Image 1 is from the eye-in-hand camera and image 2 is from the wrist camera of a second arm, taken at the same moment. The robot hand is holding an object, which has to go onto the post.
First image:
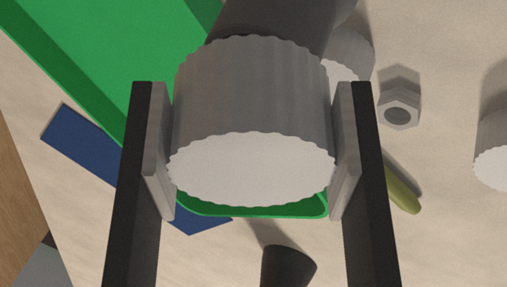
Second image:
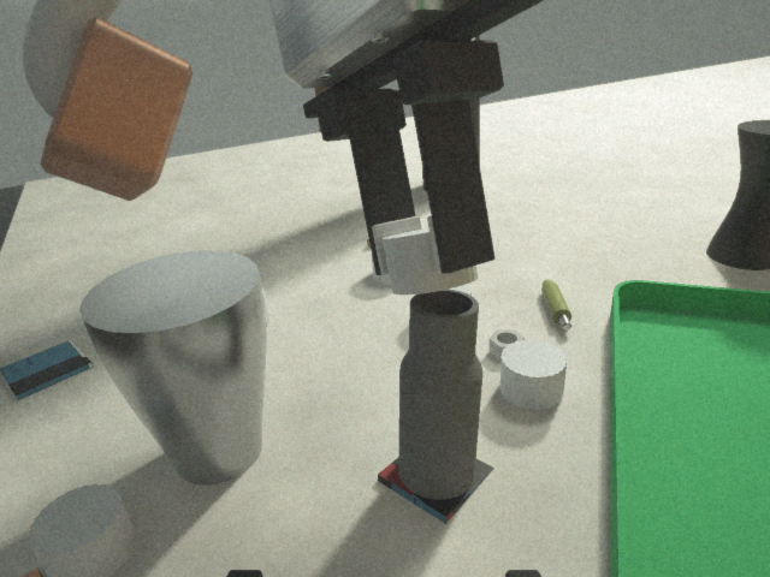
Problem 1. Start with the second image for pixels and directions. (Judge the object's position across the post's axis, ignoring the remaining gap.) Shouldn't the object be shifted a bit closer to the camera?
No
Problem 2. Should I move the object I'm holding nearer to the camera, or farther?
I should move it farther.
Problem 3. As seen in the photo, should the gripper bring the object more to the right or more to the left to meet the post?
It should bring it more to the right.
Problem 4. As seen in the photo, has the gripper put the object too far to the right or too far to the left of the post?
It has put it too far to the left.
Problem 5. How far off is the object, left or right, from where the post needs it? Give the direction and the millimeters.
3.3 mm left
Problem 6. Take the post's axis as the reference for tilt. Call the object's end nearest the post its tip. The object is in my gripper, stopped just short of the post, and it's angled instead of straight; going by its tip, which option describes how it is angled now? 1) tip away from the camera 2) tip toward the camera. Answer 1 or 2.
2
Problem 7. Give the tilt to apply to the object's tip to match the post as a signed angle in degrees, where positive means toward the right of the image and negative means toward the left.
-13°
